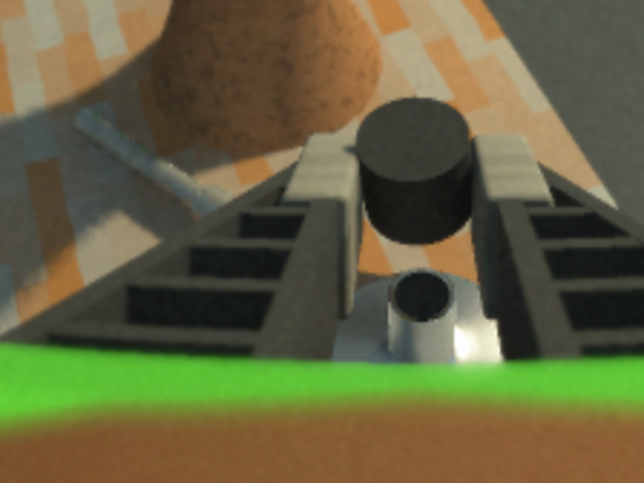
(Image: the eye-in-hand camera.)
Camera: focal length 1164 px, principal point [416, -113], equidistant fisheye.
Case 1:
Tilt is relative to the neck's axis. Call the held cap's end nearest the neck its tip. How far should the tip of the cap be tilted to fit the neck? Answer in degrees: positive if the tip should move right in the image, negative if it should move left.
-4°
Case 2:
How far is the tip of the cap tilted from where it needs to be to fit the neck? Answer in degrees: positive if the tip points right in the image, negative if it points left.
+4°
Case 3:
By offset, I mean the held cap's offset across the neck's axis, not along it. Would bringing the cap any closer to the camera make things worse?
No
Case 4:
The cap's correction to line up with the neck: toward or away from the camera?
Toward
